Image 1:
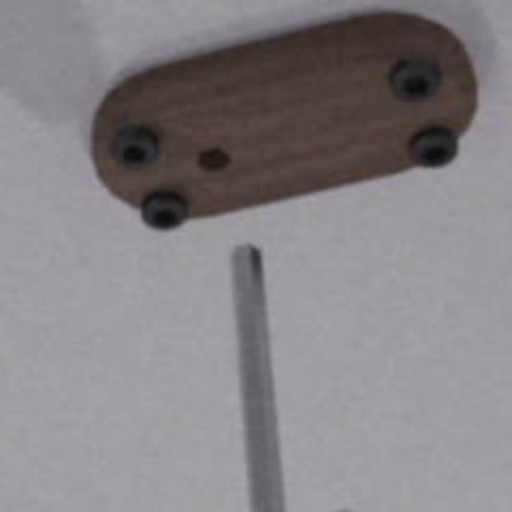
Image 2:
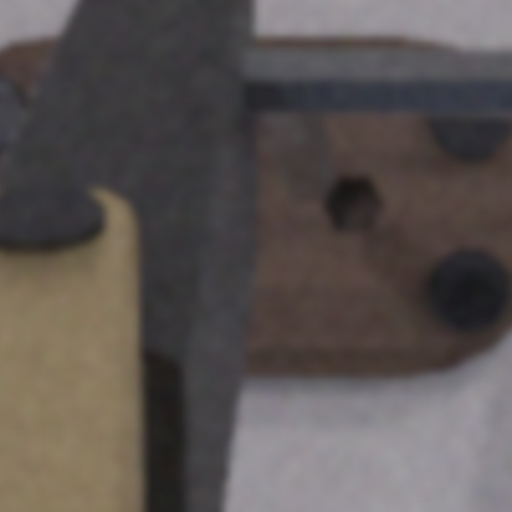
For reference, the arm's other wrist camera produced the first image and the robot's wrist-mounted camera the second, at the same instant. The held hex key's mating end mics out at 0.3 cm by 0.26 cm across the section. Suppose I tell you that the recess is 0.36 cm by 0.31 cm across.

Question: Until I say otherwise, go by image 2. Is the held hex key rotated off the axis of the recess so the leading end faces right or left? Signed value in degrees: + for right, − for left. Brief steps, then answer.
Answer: Leading end at [308, 178]
30 mm back along its center line: [292, 121]
If it were straight, that would be at [287, 132]
The difference has a component of 4.8 px right
At about 21.83 px/mm, that's 4.8 / 21.83 = 0.2 mm
Its back end leans asin(0.2 / 30) = 0° that way
Answer: 0
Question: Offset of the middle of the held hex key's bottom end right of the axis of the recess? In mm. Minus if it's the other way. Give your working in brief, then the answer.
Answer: Leading end at [308, 178], recess at [353, 204]
Gap along the axis ≈ 11.9 mm
Pushed straight in, it lands at [314, 193]
Its miss has a component of 38.5 px left
Scale that way ≈ 17.63 px/mm
Offset = 38.5 / 17.63 = 2.2 mm
Answer: -2.2
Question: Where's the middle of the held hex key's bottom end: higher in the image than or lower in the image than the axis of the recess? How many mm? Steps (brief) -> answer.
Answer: Leading end at [308, 178], recess at [353, 204]
Gap along the axis ≈ 11.9 mm
Pushed straight in, it lands at [314, 193]
Its miss has a component of 11.6 px up in the image
Scale that way ≈ 17.79 px/mm
Offset = 11.6 / 17.79 = 0.7 mm
Answer: 0.7 mm higher
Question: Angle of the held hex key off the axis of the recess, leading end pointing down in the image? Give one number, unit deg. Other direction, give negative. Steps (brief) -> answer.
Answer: Leading end at [308, 178]
30 mm back along its center line: [292, 121]
If it were straight, that would be at [287, 132]
The difference has a component of 10.1 px up in the image
At about 21.94 px/mm, that's 10.1 / 21.94 = 0.5 mm
Its back end leans asin(0.5 / 30) = 1° that way, so its leading end points down in the image
Answer: 1
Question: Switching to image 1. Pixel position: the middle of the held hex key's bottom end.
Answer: [245, 252]
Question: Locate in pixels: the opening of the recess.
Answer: [213, 159]
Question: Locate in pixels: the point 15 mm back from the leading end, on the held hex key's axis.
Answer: [257, 387]
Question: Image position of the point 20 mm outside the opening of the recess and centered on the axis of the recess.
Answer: [226, 322]
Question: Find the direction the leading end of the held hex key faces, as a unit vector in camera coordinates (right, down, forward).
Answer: [-0.04, -0.74, 0.67]
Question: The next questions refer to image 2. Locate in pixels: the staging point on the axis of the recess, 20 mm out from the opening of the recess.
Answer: [345, 180]
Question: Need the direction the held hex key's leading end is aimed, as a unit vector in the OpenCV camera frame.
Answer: [-0.01, 0.23, 0.97]
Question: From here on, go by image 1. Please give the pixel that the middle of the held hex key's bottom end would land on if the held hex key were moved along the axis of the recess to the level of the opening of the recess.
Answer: [236, 159]
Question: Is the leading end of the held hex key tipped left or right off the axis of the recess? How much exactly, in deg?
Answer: 0°
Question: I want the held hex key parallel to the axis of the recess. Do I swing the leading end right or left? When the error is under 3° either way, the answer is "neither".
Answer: neither
